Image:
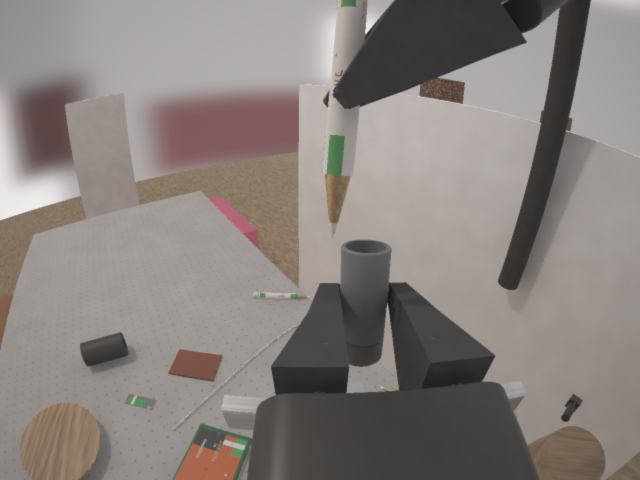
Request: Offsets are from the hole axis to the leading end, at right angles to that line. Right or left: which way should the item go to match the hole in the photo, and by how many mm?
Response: Right, 11.5 mm
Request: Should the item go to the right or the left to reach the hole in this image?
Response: The right
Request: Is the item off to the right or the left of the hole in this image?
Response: The left
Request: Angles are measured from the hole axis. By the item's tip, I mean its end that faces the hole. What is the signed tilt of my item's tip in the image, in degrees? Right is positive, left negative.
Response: -5°
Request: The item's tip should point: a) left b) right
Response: b
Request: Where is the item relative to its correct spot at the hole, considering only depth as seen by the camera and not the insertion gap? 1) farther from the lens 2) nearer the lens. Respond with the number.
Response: 2
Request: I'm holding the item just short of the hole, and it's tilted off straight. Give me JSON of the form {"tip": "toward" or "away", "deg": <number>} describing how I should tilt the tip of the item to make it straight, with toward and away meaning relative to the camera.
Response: {"tip": "away", "deg": 3}
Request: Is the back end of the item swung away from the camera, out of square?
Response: Yes
